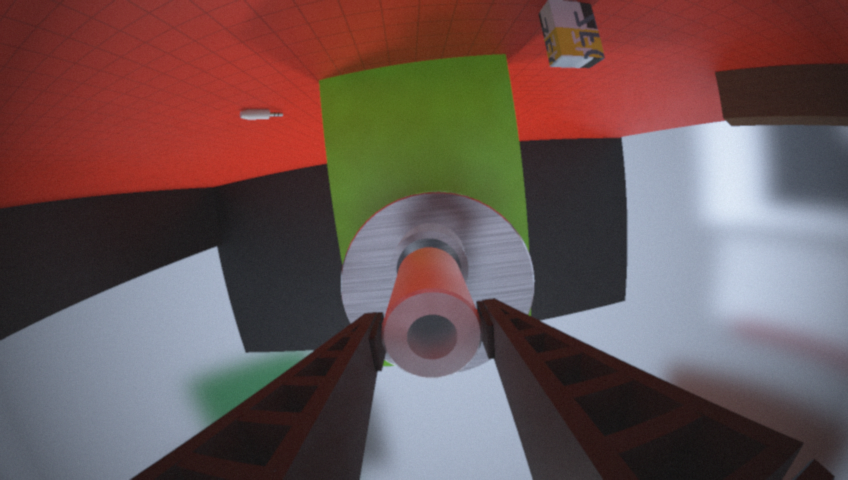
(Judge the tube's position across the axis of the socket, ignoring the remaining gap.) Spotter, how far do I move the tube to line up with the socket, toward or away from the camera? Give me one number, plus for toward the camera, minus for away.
+1.7 mm

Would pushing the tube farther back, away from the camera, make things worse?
Yes

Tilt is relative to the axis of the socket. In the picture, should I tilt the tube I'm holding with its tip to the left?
No

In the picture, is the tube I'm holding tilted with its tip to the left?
Yes

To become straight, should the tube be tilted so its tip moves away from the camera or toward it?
It should be tilted so its tip moves toward the camera.

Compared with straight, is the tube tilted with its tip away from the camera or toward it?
It's tilted with its tip away from the camera.
